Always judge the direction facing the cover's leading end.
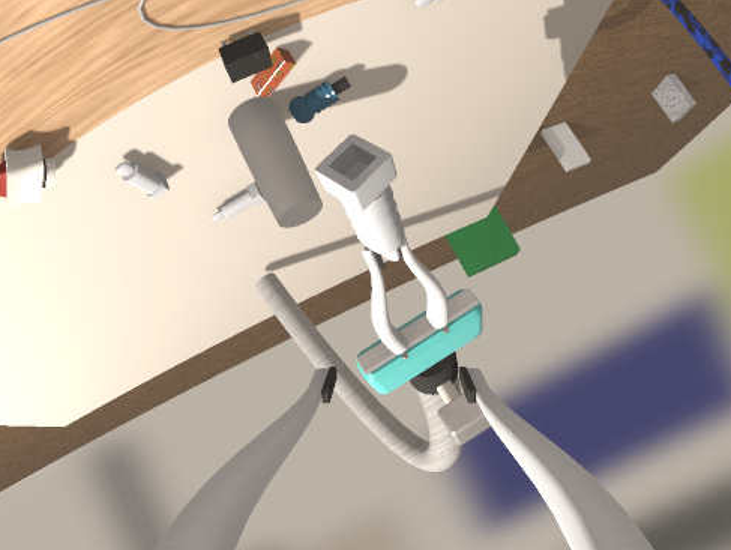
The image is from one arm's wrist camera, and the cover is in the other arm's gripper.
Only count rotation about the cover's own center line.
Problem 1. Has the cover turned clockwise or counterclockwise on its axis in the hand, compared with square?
Counterclockwise
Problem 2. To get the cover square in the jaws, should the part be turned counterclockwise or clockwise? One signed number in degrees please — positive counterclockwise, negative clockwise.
-18
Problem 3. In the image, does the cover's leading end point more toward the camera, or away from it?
Toward
